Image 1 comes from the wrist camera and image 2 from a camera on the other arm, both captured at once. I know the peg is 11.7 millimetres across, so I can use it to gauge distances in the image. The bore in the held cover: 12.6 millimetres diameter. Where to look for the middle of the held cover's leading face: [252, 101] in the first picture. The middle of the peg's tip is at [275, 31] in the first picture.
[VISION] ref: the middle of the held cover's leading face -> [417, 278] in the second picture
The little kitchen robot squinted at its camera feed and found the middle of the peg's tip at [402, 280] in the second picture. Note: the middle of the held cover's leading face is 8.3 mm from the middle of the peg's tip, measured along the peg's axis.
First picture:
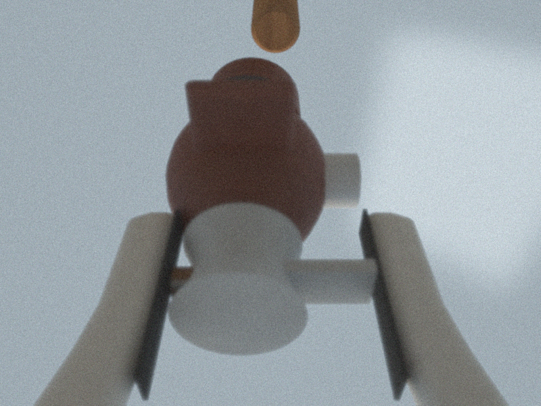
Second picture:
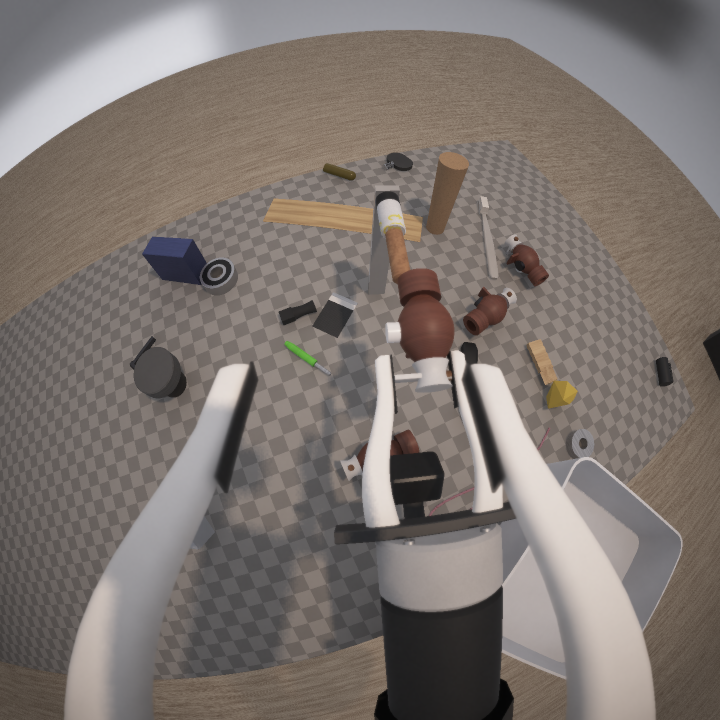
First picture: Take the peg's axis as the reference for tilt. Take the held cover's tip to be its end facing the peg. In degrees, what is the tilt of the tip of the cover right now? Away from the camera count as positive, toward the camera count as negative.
+4°
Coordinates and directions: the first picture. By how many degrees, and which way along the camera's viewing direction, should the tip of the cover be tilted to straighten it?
4° toward the camera
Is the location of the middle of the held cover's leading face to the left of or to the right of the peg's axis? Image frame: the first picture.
left
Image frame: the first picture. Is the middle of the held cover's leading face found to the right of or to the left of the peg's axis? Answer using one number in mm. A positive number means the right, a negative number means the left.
-4.7
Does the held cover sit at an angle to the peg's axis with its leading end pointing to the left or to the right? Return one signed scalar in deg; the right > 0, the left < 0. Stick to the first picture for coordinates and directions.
0
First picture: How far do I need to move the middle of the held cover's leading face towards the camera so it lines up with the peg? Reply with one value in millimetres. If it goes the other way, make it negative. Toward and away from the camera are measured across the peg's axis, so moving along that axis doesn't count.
14.0
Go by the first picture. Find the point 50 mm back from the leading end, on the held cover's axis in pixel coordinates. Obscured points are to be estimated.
[242, 253]
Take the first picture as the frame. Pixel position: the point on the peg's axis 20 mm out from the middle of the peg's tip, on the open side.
[275, 73]
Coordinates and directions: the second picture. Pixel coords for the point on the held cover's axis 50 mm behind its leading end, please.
[430, 365]
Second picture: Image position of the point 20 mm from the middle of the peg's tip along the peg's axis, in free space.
[407, 309]
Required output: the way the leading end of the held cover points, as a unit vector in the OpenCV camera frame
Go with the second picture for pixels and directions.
[-0.08, -0.95, 0.30]
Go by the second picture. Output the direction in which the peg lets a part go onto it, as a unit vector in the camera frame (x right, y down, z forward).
[-0.08, -0.93, 0.35]
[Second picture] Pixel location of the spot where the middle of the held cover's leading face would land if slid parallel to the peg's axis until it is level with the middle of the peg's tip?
[414, 266]
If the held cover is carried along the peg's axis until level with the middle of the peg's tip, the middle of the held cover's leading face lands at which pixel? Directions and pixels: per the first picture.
[254, 84]
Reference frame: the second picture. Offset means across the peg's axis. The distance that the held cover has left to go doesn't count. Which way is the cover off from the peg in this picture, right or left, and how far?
Right, 8.6 mm
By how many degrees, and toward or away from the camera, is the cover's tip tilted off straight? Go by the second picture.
3 degrees, toward the camera.
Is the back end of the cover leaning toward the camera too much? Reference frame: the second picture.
No
